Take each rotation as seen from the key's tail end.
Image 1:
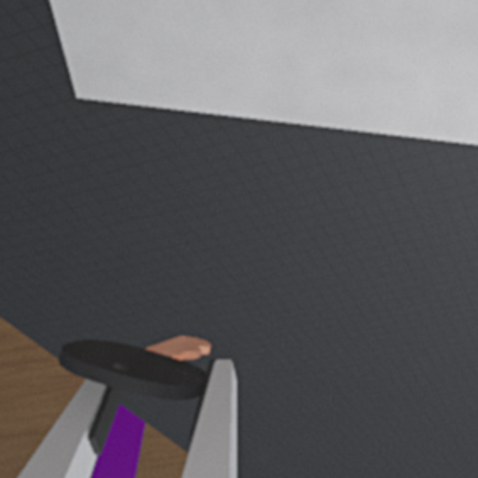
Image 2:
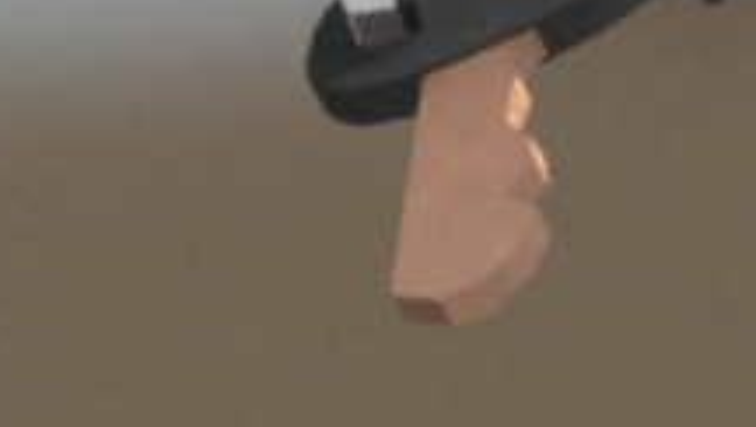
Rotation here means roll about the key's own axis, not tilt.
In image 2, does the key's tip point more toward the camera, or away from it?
toward

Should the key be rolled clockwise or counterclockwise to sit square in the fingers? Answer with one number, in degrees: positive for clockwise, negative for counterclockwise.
-17

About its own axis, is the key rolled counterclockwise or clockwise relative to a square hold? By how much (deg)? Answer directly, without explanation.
17 degrees clockwise

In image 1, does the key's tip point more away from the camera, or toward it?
away
